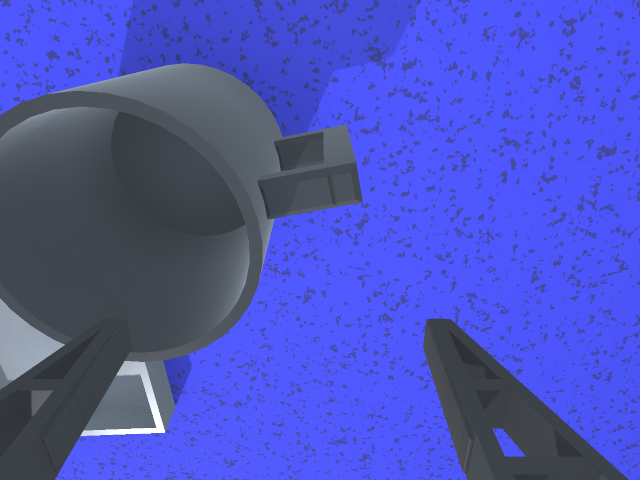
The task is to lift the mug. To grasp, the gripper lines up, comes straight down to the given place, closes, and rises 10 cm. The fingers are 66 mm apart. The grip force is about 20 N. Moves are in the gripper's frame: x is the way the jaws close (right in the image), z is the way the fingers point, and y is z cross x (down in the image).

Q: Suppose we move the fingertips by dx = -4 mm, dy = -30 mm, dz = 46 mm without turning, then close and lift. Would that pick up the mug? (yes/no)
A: yes
